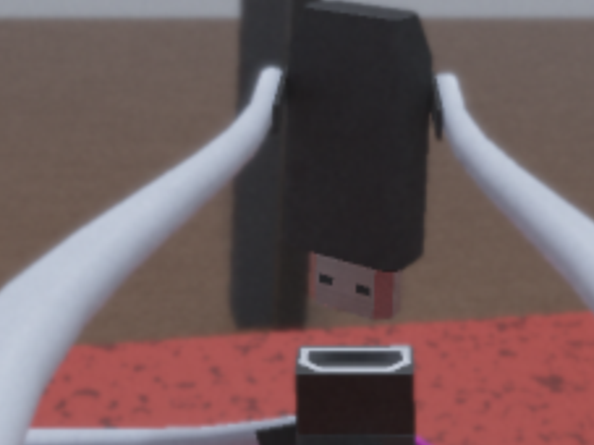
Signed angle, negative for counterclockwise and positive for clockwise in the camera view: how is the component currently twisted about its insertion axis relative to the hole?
29°

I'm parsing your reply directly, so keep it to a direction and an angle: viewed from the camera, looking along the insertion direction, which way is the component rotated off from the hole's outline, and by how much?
clockwise 29°

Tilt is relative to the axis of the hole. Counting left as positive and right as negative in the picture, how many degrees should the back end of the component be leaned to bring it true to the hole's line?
3°

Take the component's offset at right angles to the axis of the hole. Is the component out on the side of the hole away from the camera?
No

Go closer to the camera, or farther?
Farther.

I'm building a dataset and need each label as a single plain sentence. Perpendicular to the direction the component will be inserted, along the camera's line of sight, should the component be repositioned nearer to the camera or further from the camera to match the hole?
It should be repositioned further from the camera.
